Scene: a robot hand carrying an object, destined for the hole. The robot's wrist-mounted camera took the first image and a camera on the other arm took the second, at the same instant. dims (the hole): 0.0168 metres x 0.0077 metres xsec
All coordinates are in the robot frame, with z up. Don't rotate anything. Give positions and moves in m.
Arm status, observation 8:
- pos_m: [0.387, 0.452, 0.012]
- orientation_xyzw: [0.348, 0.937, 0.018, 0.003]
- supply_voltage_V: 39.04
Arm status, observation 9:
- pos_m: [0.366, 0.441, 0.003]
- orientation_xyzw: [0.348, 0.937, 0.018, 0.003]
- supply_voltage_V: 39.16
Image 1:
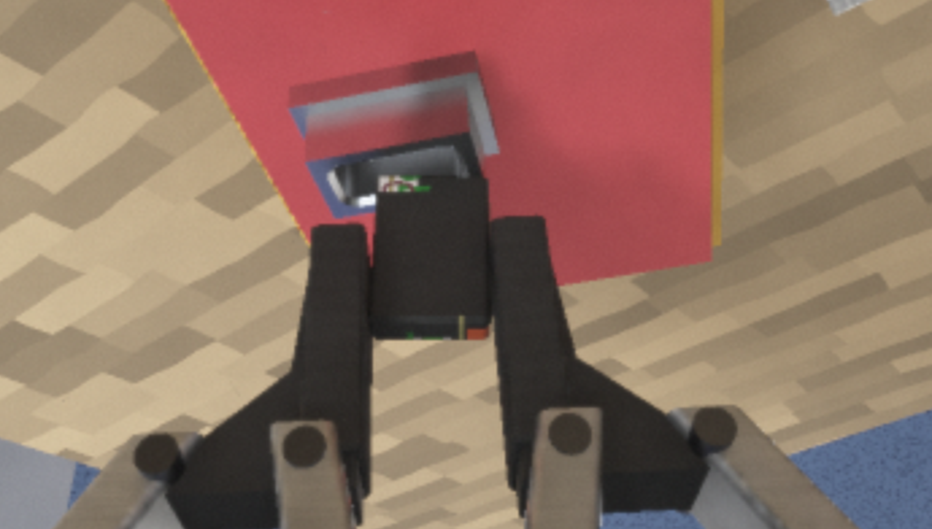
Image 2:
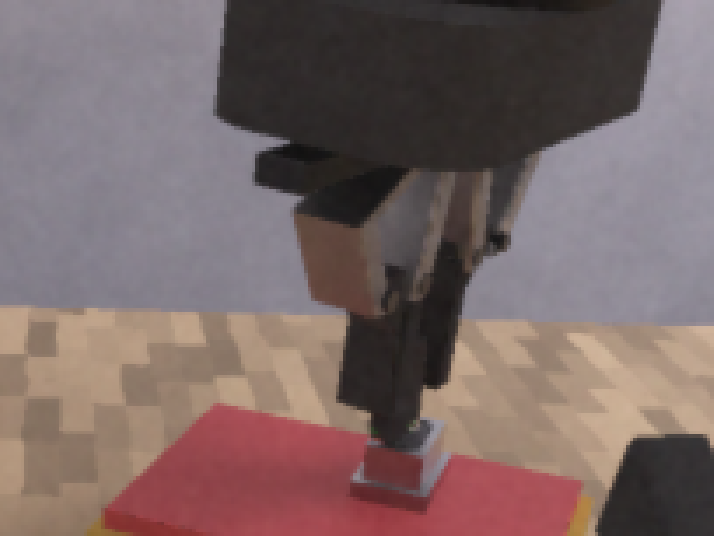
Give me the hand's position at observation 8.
[0.387, 0.452, 0.012]
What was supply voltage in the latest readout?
39.16 V
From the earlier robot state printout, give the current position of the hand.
[0.366, 0.441, 0.003]
